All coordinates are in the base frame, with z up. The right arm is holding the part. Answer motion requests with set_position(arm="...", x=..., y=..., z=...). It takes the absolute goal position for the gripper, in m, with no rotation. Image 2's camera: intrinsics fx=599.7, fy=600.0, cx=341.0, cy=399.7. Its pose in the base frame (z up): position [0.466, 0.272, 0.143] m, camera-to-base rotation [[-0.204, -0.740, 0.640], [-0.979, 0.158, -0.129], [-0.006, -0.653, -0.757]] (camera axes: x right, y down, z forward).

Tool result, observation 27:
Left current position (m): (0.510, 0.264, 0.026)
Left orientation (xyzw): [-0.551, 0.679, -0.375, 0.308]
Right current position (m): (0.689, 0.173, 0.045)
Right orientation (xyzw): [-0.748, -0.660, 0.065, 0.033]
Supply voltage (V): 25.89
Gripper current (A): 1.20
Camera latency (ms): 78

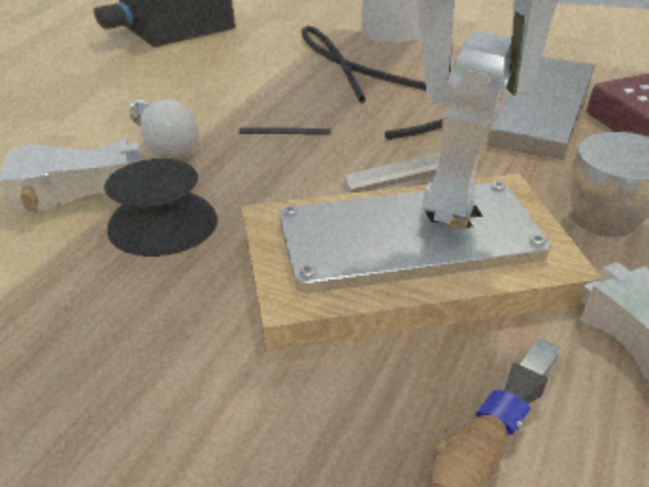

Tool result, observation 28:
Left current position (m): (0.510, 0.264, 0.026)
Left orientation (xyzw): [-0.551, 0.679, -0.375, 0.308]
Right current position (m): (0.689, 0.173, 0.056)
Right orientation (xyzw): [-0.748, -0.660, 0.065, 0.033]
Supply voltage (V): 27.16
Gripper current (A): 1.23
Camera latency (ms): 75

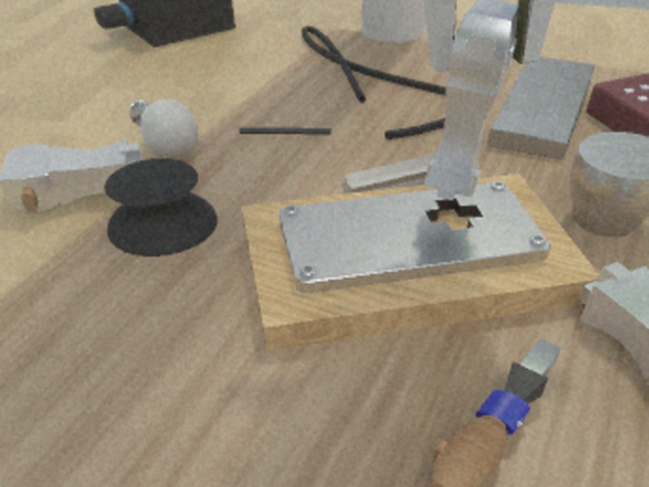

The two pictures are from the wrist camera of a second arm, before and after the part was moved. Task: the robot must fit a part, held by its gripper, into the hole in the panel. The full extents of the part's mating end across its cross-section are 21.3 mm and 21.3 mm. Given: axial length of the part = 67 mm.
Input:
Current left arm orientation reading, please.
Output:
[-0.551, 0.679, -0.375, 0.308]
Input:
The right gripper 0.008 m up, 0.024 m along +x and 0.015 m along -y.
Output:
set_position(arm="right", x=0.713, y=0.158, z=0.064)
